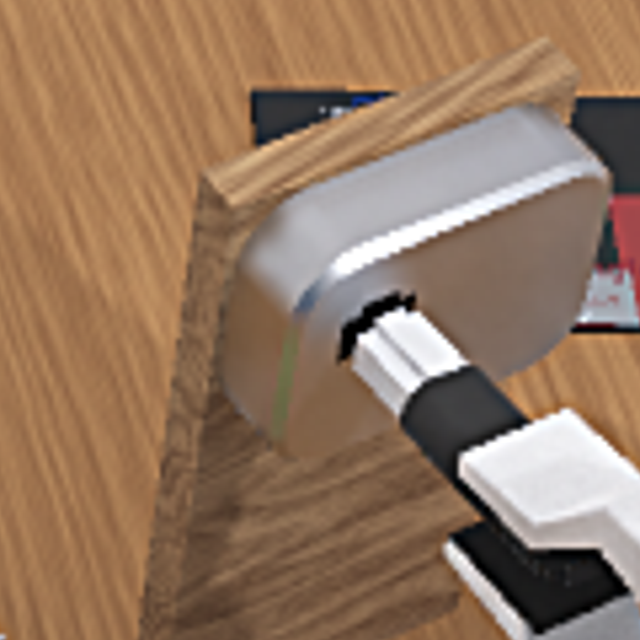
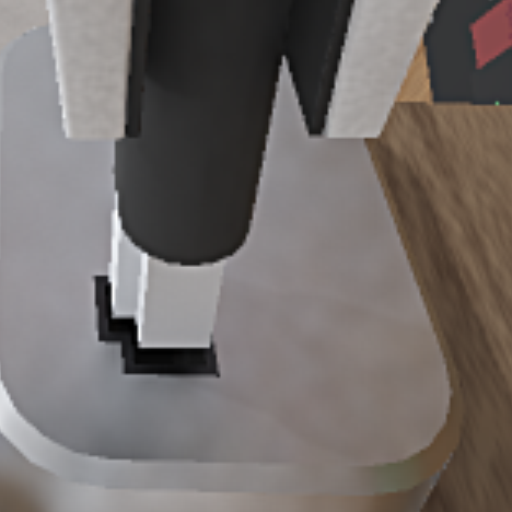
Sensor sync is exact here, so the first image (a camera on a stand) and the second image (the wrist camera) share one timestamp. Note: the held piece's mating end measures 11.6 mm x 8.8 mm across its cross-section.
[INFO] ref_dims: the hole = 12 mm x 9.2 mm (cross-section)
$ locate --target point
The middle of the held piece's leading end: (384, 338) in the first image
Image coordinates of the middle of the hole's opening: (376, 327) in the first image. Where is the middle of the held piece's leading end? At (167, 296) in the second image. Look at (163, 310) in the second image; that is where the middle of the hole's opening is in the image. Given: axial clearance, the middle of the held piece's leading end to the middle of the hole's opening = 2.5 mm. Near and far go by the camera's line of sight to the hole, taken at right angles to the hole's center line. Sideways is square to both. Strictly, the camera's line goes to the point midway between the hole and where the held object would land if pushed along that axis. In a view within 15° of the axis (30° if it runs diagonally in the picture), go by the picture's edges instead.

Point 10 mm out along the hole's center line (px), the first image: (412, 369)
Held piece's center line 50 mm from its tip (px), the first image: (574, 542)
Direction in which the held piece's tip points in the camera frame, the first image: [-0.55, -0.64, 0.54]
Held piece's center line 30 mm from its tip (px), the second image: (194, 73)
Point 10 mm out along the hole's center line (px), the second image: (177, 246)
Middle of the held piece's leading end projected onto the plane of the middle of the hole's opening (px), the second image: (164, 311)
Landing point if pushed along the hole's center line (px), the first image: (375, 328)

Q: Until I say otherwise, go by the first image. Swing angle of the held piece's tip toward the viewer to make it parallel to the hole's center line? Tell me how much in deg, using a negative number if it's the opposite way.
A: 3.3

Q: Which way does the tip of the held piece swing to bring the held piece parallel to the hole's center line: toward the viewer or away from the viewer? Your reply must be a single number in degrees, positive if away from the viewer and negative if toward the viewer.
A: -3.3

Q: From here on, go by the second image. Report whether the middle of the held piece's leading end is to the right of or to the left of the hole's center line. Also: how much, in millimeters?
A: Right, 0.1 mm

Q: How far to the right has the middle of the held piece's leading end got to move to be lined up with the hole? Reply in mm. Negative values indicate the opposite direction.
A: -0.1
